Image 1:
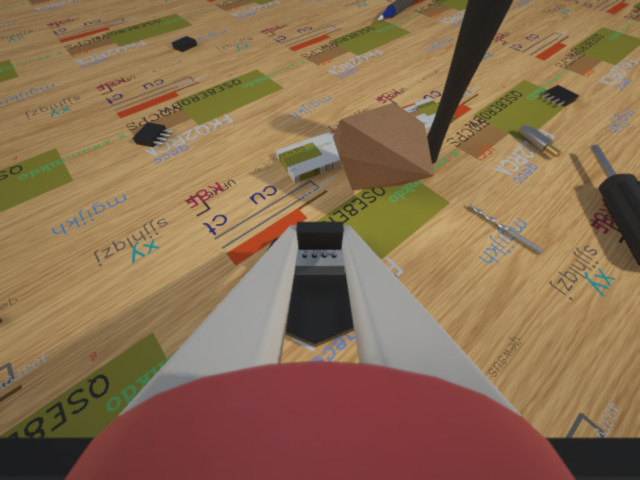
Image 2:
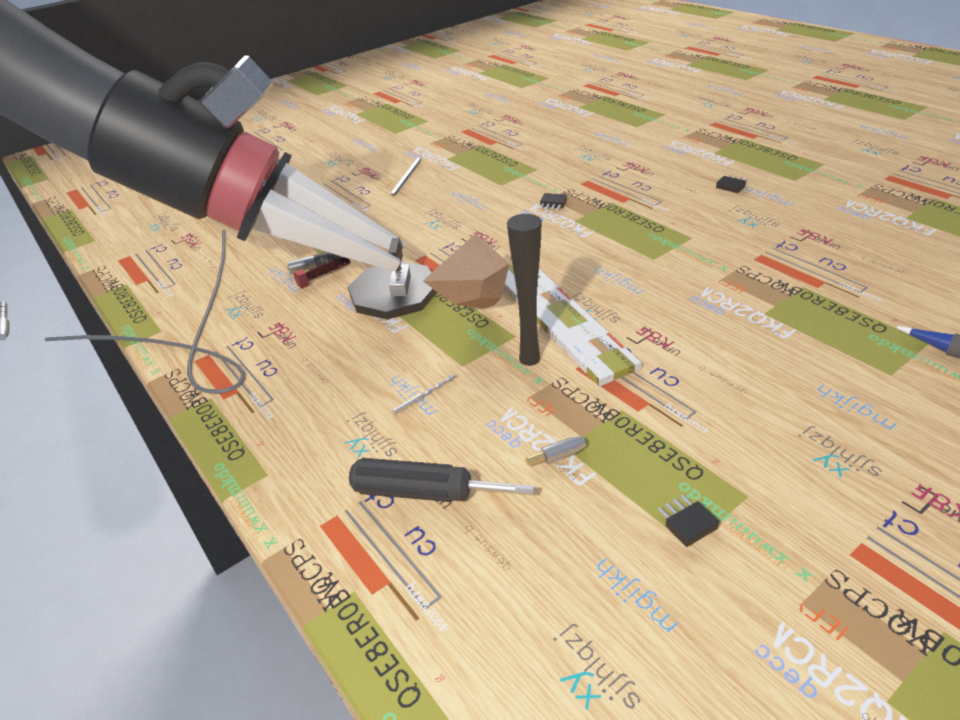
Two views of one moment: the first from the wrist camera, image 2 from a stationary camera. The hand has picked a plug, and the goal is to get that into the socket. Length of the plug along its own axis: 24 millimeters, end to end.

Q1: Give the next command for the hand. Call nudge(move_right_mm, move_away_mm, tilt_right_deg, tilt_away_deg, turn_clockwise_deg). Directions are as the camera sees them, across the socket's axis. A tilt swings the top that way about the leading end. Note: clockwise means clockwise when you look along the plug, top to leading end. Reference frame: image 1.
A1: nudge(-0.3, -0.1, 0, 0, 0)
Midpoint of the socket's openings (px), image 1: x=319, y=255
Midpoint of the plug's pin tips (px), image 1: x=319, y=253
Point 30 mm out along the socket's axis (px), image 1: x=319, y=221
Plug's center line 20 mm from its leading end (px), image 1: x=319, y=232
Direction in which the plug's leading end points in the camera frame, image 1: [0.00, 0.55, 0.84]
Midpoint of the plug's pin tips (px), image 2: x=398, y=272
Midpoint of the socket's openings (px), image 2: x=399, y=274
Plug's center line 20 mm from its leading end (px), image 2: x=394, y=250
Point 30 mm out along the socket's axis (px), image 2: x=393, y=239
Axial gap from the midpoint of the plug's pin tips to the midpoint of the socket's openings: 1.5 mm
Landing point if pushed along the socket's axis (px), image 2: x=399, y=274
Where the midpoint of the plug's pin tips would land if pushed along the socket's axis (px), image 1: x=319, y=255
